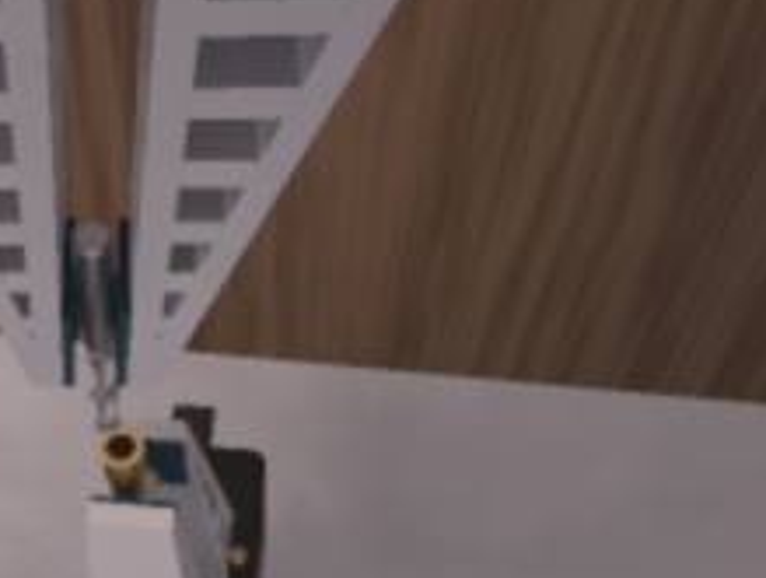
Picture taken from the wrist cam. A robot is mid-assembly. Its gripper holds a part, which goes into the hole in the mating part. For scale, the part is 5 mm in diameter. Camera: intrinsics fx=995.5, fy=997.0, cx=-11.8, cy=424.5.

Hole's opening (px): (120, 447)
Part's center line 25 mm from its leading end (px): (100, 357)
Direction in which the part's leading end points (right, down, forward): [0.14, 0.40, 0.91]
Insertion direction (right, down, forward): [0.23, 0.49, 0.84]
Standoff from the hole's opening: 12.7 mm
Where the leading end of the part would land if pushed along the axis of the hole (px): (114, 460)
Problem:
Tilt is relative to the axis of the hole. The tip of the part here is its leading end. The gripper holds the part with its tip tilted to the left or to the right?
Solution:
The tip is tilted to the left.
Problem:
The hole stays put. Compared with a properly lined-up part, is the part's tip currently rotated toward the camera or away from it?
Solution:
The tip is rotated 7.1° away from the camera.
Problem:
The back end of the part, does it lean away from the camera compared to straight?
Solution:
No
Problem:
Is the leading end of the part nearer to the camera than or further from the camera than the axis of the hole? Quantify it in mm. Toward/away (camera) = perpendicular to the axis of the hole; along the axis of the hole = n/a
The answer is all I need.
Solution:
2.4 mm nearer
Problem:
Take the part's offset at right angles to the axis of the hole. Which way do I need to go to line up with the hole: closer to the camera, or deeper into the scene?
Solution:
Deeper into the scene.
